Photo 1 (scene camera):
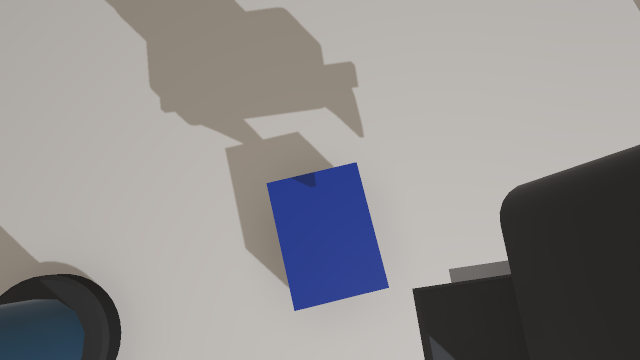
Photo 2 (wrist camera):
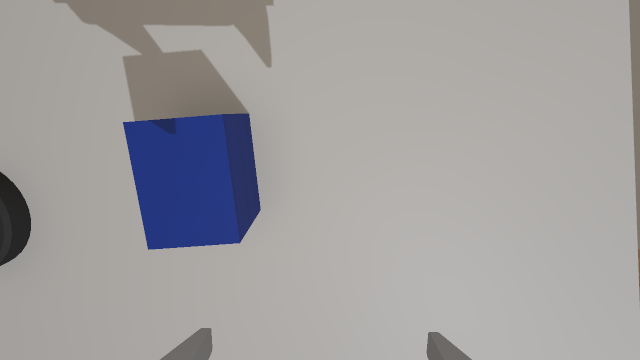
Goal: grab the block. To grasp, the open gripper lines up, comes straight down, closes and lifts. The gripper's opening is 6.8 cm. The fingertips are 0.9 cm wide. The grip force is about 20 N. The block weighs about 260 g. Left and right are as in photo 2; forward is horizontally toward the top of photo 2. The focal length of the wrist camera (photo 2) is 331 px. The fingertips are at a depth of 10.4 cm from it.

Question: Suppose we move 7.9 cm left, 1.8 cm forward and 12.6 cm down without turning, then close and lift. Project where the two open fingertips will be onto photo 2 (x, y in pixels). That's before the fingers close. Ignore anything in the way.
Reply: [154, 189] and [254, 190]

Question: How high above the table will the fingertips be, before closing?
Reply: 3.4 cm

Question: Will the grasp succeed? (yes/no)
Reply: yes

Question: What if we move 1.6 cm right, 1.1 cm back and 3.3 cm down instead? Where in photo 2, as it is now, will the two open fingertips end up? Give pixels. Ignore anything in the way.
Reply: [277, 309] and [440, 312]
